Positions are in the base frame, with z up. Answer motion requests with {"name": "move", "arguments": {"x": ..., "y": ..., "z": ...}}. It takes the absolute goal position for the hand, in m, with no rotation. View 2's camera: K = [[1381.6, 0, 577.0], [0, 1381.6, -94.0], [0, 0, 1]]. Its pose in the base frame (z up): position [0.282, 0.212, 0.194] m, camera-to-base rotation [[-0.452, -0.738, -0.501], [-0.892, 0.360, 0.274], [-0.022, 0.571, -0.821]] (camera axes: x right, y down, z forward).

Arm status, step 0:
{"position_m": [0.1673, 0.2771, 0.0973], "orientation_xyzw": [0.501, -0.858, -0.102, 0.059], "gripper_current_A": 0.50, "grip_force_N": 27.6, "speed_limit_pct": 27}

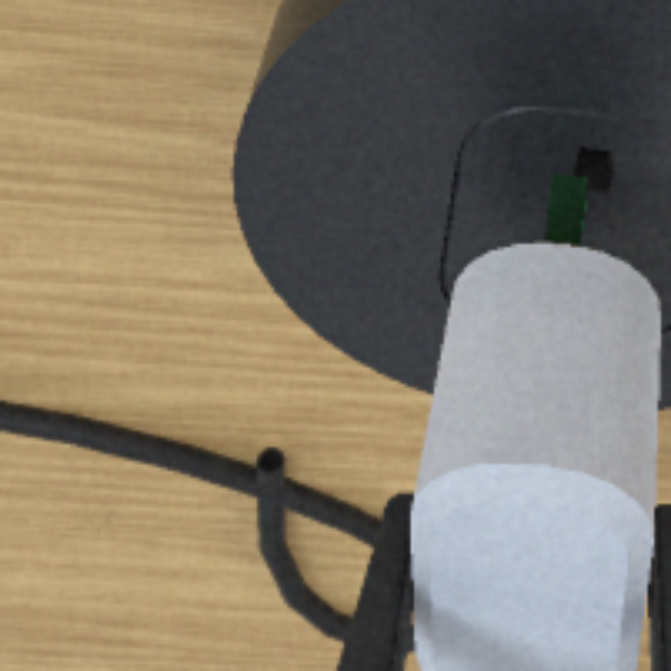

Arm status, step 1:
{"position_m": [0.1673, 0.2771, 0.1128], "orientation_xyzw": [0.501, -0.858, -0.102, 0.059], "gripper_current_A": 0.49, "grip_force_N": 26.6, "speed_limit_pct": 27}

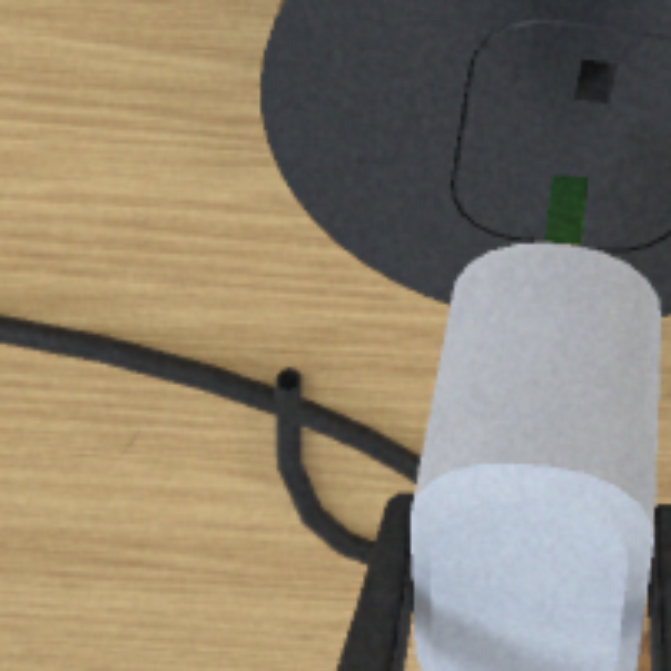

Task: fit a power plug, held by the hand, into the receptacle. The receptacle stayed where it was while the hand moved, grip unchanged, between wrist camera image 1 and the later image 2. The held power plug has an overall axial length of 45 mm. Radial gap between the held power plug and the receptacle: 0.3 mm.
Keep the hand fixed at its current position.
{"name": "move", "arguments": {"x": 0.1673, "y": 0.2771, "z": 0.1128}}
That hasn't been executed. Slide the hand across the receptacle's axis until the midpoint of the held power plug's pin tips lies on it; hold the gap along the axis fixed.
{"name": "move", "arguments": {"x": 0.1669, "y": 0.2755, "z": 0.1128}}
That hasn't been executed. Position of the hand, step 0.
[0.1673, 0.2771, 0.0973]
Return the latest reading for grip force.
26.6 N
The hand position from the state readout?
[0.1673, 0.2771, 0.1128]
